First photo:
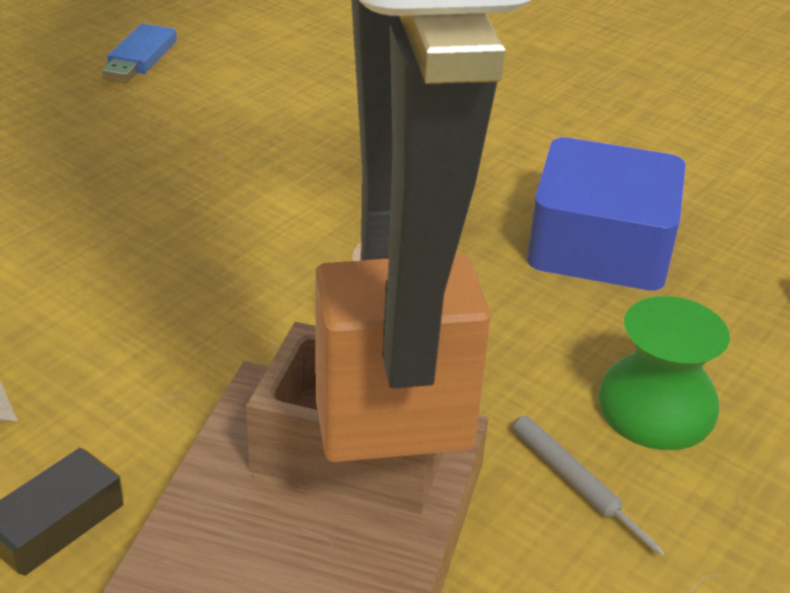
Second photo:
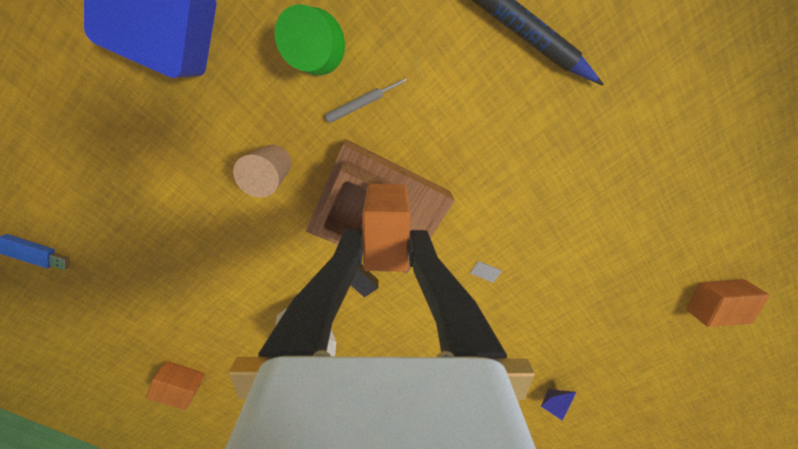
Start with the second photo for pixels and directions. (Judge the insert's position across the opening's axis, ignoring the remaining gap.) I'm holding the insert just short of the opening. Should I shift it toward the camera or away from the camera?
I should shift it away from the camera.
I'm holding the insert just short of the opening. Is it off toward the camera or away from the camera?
It's off toward the camera.
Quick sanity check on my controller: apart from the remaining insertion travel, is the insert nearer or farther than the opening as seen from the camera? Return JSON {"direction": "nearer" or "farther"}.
{"direction": "nearer"}
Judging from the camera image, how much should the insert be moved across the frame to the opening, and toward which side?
22 mm toward the left
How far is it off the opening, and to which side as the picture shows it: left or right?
22 mm to the right
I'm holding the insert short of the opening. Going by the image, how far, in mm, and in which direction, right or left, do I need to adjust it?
22 mm, left
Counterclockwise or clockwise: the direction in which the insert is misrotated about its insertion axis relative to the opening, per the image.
counterclockwise
